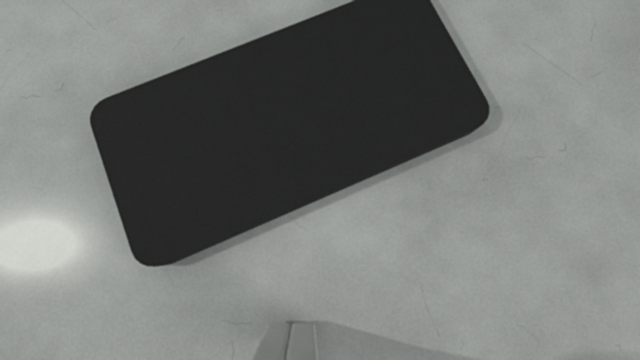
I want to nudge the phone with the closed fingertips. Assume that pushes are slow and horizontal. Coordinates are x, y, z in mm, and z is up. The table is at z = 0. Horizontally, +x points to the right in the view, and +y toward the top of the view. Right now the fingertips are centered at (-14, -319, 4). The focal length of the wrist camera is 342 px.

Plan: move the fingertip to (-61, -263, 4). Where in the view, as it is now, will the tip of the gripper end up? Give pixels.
(164, 174)

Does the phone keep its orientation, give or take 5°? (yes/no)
no

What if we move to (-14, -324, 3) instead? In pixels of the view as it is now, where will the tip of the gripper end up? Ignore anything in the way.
(290, 352)

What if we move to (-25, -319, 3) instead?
(258, 337)
